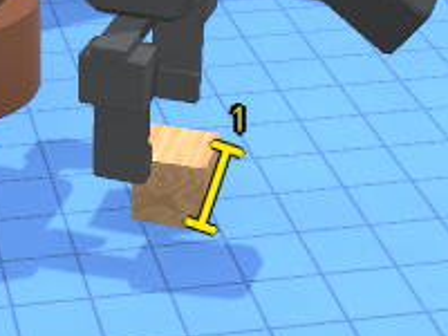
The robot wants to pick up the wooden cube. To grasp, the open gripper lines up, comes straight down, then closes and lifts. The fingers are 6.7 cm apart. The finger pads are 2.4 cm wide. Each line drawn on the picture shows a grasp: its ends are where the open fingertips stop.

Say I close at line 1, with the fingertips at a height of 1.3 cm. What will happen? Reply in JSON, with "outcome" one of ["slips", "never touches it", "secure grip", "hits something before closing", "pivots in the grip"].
{"outcome": "secure grip"}
